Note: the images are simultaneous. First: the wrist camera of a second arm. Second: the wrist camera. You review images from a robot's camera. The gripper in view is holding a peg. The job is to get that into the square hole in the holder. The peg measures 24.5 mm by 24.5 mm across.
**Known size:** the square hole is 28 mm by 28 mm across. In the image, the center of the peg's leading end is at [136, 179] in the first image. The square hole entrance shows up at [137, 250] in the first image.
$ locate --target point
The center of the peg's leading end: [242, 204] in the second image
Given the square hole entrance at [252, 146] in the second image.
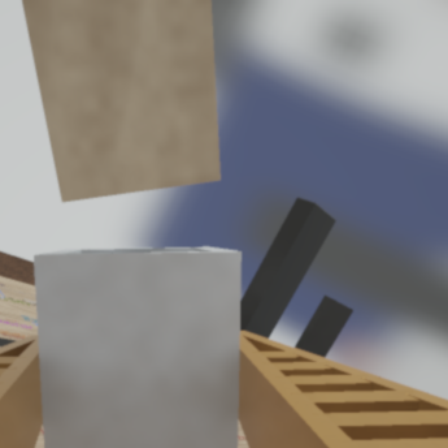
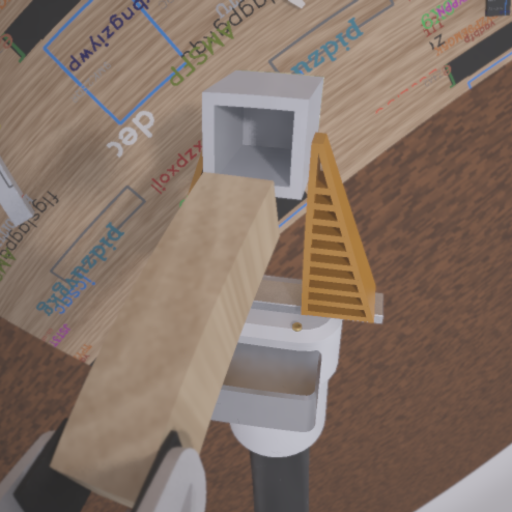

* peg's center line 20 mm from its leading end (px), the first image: [120, 50]
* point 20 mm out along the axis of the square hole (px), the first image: [135, 153]
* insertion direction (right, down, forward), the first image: [0.02, 0.99, 0.16]
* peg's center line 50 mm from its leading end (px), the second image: [181, 328]
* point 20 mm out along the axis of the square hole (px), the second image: [235, 169]
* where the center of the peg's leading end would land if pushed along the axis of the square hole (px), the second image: [251, 188]
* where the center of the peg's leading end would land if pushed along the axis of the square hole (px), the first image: [138, 252]
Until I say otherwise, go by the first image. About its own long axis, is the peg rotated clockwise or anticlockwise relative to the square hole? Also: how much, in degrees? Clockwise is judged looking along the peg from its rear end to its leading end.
anticlockwise, 2°
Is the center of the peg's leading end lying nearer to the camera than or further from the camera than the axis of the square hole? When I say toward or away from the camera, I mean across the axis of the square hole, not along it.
nearer
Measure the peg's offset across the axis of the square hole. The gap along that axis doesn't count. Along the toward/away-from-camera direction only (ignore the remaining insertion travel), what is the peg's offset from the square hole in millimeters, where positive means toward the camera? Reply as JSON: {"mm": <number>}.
{"mm": 15.9}
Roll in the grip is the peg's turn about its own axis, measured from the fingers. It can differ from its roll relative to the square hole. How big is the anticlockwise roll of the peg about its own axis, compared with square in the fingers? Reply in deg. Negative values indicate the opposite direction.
-4
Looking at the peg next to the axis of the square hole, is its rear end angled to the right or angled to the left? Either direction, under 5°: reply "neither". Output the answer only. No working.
left
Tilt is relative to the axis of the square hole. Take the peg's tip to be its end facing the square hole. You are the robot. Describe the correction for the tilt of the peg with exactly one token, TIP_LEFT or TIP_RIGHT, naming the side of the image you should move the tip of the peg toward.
TIP_LEFT
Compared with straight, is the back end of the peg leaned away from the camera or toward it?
Toward the camera
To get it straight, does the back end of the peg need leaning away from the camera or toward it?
Away from the camera
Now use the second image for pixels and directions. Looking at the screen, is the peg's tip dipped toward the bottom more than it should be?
No
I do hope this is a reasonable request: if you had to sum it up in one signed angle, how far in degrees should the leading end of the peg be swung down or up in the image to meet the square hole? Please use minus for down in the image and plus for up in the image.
-14°
